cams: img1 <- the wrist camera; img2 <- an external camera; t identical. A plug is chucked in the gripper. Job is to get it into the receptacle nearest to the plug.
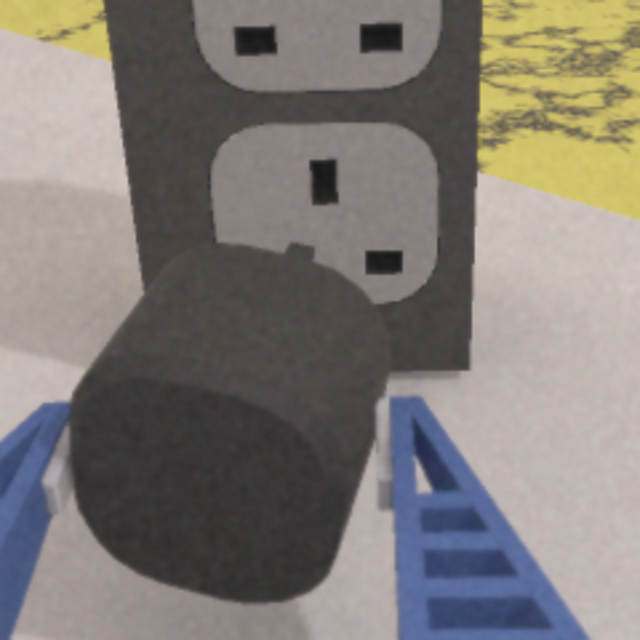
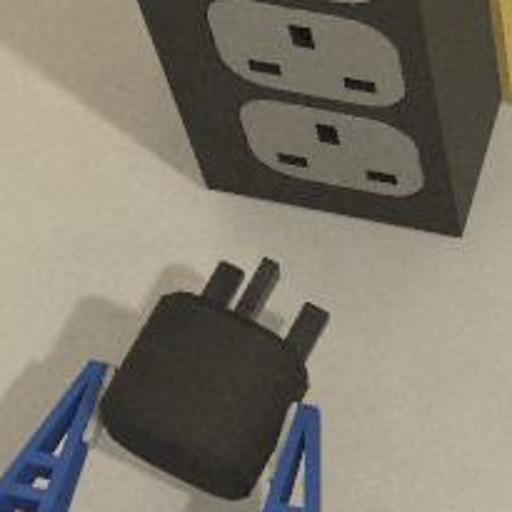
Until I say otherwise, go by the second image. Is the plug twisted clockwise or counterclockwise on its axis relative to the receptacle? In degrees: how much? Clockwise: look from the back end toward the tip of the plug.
9 deg clockwise

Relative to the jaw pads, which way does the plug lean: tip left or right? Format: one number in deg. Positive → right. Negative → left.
13

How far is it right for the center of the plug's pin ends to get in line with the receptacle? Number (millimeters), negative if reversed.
3.5

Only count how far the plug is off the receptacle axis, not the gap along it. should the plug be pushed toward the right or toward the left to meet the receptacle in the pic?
toward the right

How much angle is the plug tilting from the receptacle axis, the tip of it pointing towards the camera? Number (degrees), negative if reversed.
7

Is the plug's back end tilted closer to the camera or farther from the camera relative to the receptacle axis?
Farther

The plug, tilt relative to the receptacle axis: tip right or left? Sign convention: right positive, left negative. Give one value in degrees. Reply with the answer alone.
11
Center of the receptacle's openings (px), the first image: [325, 219]
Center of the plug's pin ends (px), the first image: [297, 303]
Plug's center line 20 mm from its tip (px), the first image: [260, 374]
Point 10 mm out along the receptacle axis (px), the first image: [323, 241]
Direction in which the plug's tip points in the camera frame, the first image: [0.23, -0.54, 0.81]
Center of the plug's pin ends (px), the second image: [274, 275]
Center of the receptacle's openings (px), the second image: [331, 149]
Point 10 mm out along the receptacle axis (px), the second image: [319, 187]
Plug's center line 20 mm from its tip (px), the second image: [230, 352]
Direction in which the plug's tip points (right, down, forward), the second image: [0.43, -0.81, 0.41]
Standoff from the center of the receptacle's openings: 33.9 mm
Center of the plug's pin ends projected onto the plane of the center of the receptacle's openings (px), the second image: [317, 146]
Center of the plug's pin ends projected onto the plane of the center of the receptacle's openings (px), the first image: [306, 218]
